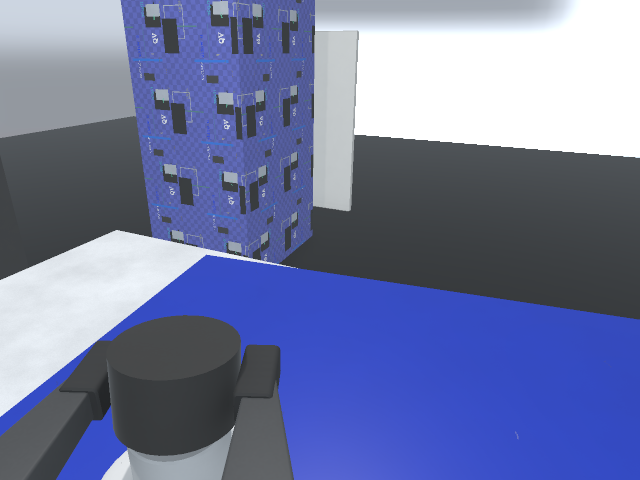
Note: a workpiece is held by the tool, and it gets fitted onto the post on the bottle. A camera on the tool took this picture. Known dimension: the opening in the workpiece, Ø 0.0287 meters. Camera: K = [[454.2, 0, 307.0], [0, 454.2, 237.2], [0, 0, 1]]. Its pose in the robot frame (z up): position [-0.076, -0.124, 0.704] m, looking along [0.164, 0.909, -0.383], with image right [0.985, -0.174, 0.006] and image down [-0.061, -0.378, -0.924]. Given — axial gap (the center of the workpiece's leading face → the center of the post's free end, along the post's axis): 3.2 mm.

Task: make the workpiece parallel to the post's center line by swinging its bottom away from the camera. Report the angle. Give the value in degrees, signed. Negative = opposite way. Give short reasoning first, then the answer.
If it were straight, the workpiece would be seen about 48° from end-on
It's seen about 54° from end-on
Its back end leans 54 - 48 = 6° further from the camera, so its bottom points nearer to the camera
Final answer: 6

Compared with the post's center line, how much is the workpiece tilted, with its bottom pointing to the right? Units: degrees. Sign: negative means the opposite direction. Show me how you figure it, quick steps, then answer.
Bottom at (179, 411)
10 mm back along its center line: (177, 378)
If it were straight, that would be at (175, 381)
The difference has a component of 2.8 px to the right
At about 4.14 px/mm, that's 2.8 / 4.14 = 0.7 mm
Its back end leans asin(0.7 / 10) = 4° that way, so its bottom points to the left
Final answer: -4

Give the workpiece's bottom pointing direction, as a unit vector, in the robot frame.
[-0.05, -0.11, -0.99]

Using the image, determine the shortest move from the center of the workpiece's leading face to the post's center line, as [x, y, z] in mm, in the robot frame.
[-0.5, 0.1, 0.0]
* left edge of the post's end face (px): (127, 433)
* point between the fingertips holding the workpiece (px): (189, 356)
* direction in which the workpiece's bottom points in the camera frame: [-0.04, 0.96, 0.27]
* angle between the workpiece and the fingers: 97 degrees
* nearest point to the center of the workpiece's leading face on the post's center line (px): (177, 411)
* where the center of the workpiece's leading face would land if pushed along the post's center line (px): (180, 421)
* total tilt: 7 degrees
